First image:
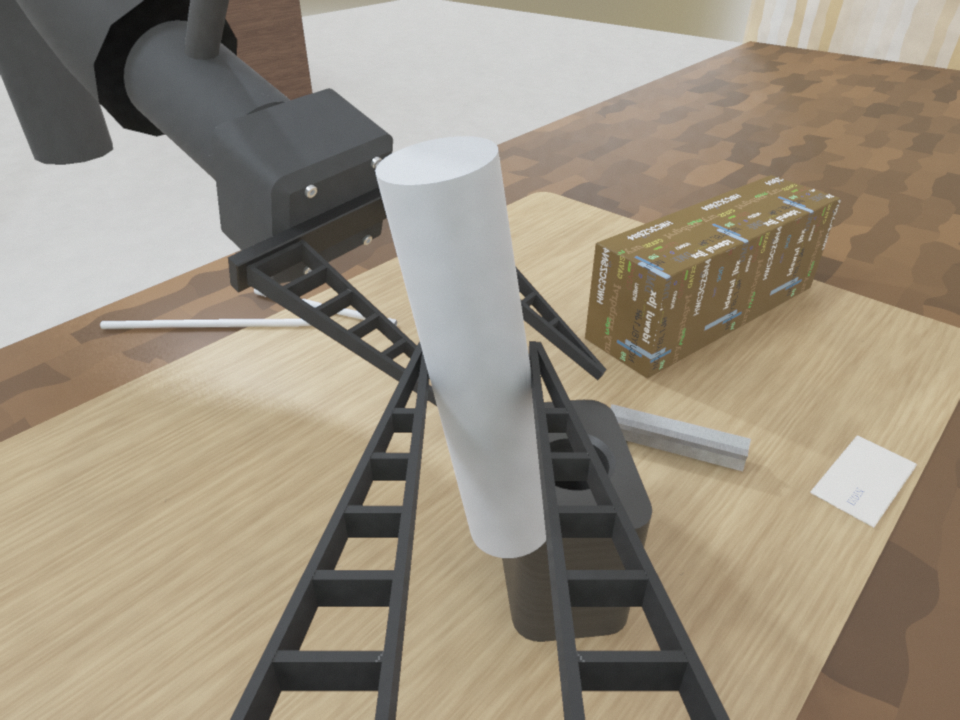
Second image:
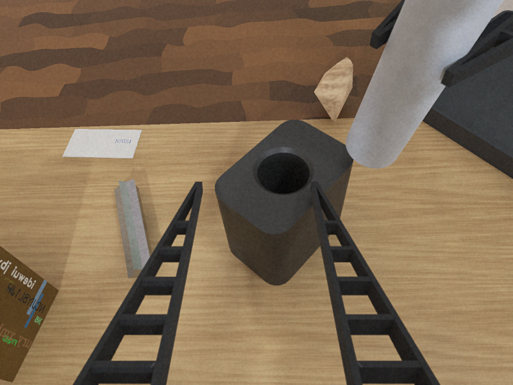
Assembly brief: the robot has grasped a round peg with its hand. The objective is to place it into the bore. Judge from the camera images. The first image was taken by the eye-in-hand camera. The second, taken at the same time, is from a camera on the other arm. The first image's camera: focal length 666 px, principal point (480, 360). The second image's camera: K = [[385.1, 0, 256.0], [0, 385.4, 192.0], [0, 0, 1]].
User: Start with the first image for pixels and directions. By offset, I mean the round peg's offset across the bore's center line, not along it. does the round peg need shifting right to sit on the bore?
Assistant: yes
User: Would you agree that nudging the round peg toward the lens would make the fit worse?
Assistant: Yes
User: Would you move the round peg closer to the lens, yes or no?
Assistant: No
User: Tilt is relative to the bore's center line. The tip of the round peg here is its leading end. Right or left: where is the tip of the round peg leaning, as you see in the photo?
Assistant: right
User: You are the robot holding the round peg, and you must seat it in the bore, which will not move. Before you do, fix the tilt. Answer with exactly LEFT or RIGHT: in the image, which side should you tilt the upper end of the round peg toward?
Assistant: RIGHT
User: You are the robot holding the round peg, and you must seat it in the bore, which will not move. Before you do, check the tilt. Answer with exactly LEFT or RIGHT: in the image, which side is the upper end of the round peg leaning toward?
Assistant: LEFT
